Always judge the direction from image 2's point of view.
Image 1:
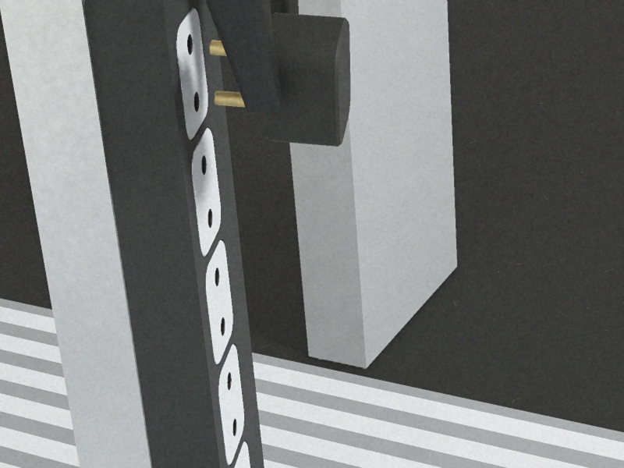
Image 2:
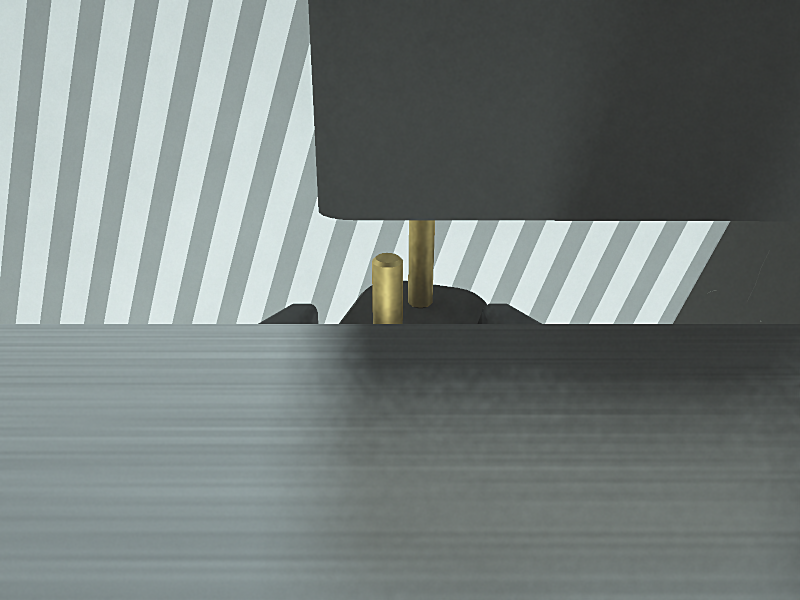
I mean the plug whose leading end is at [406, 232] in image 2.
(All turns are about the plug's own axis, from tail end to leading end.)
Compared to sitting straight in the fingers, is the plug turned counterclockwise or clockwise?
Clockwise
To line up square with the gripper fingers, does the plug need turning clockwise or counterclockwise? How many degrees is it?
17 degrees counterclockwise
